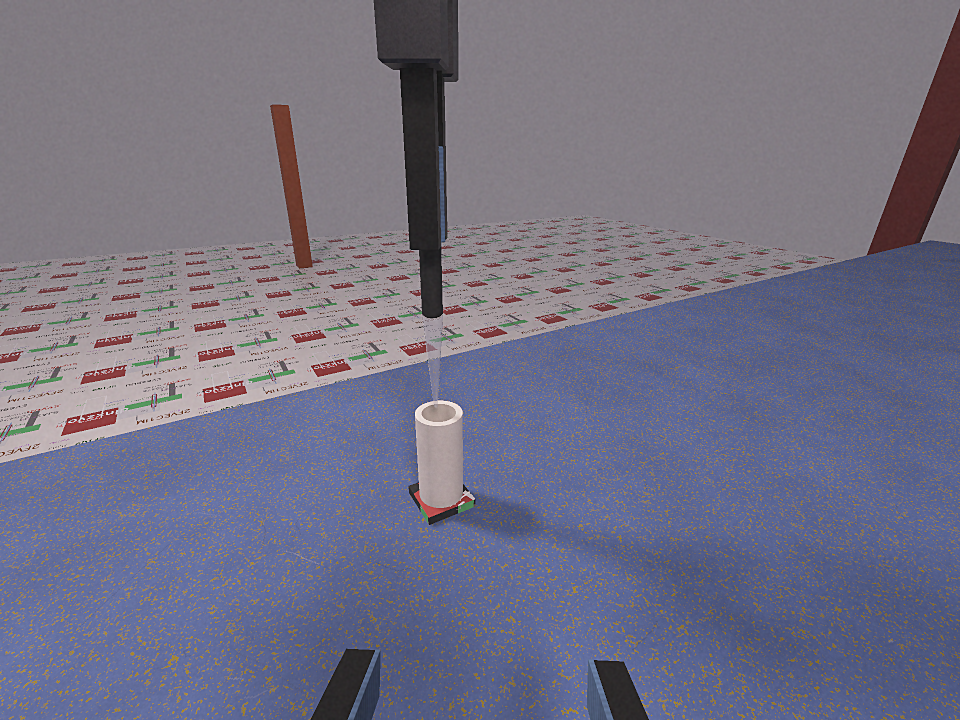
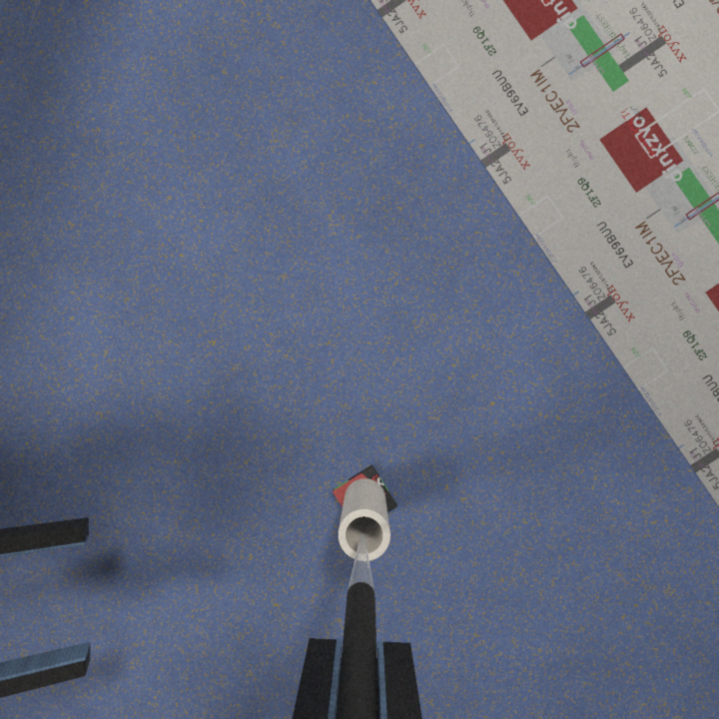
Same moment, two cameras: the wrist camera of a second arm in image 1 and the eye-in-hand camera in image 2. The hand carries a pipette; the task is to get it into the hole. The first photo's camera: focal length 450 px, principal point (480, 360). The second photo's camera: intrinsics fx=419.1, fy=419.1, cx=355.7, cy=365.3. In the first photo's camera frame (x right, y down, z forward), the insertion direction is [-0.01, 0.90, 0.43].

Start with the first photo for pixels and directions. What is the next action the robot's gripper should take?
It's lined up and straight, so push it straight in.
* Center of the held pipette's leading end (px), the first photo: (435, 406)
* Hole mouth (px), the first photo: (438, 412)
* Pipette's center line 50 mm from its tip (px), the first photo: (432, 311)
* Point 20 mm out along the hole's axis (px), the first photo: (437, 377)
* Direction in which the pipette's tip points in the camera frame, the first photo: [-0.01, 0.90, 0.43]
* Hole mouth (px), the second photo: (364, 535)
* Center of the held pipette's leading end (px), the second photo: (362, 535)
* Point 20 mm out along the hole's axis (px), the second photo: (363, 555)
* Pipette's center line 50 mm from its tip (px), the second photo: (360, 597)
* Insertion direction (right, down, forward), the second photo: [0.03, -0.01, 1.00]
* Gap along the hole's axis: 4 mm
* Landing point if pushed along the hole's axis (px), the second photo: (362, 532)
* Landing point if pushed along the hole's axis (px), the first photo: (436, 413)
